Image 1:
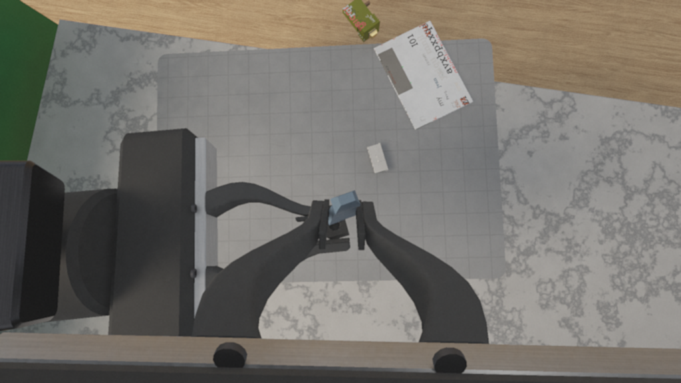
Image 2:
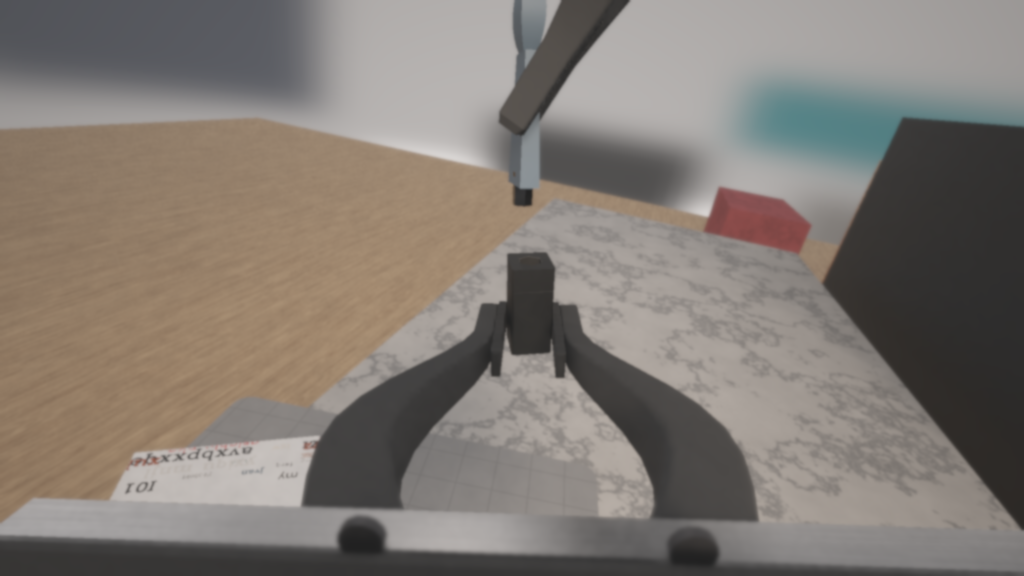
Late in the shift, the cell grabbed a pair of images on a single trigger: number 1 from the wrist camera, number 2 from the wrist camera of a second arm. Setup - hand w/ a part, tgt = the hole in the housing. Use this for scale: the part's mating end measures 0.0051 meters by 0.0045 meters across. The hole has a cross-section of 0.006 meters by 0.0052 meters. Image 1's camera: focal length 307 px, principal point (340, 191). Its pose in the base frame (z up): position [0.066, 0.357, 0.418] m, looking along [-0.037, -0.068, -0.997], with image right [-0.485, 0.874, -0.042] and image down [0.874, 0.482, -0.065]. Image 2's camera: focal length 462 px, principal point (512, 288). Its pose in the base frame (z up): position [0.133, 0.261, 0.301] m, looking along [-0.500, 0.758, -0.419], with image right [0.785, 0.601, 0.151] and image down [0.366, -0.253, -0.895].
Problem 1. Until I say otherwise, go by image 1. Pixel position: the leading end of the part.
(340, 216)
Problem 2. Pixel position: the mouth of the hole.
(334, 225)
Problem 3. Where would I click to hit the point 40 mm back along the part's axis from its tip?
(345, 202)
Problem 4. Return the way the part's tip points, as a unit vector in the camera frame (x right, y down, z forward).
[-0.04, 0.20, 0.98]
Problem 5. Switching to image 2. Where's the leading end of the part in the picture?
(522, 205)
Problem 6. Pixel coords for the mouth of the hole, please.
(530, 260)
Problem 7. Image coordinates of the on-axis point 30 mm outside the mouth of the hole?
(534, 133)
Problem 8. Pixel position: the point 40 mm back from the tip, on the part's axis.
(528, 19)
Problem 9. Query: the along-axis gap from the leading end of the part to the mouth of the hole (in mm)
13 mm
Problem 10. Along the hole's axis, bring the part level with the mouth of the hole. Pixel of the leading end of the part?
(521, 254)
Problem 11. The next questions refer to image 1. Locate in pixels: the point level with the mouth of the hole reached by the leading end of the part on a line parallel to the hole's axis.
(342, 219)
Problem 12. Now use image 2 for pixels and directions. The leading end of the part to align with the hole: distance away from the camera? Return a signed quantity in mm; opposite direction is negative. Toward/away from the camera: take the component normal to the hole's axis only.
-4
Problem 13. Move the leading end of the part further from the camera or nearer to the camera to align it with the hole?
nearer
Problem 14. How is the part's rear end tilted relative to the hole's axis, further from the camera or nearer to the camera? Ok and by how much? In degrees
further, 5.9 degrees
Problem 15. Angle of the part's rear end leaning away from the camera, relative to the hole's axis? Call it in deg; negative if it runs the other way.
+5.9
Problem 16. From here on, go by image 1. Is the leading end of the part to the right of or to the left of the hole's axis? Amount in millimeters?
right, 4 mm
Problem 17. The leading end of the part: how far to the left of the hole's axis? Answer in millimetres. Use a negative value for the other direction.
-4
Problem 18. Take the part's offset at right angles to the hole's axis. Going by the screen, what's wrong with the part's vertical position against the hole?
It's high
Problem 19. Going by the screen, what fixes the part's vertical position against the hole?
Bring it lower
